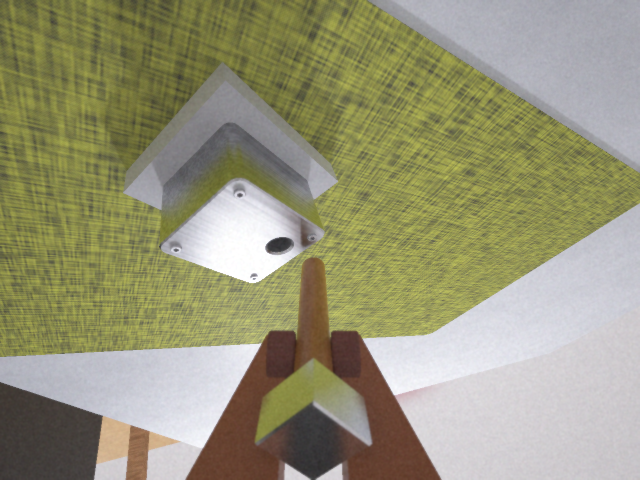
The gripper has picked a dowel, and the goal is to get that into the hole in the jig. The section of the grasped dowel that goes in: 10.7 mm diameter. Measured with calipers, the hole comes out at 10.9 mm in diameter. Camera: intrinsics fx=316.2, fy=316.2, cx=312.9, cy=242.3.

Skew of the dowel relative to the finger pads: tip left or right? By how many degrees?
0.0°
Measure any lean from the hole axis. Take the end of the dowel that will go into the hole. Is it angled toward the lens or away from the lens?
Away from the lens
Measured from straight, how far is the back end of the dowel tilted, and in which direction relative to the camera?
32.3°, toward the camera
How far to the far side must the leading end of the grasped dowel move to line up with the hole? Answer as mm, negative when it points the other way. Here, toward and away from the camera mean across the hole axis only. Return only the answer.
-14
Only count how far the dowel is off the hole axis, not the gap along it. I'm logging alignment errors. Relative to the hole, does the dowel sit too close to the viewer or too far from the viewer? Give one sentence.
It sits too far from the viewer.
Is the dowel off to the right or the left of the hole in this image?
The right
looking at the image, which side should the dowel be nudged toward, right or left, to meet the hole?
left
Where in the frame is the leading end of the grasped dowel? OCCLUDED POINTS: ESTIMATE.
(313, 266)
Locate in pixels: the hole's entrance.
(279, 246)
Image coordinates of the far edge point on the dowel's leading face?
(314, 275)
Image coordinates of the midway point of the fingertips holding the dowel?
(313, 340)
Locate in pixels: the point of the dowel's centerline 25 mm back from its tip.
(313, 296)
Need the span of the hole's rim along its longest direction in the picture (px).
25
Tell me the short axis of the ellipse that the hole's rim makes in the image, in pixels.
15
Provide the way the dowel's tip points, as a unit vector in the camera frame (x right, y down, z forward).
[0.00, -0.38, 0.92]
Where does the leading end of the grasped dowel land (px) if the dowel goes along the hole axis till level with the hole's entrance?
(310, 257)
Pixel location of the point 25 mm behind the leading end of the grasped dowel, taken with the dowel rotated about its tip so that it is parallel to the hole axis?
(327, 316)
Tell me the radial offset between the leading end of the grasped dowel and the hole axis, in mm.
19
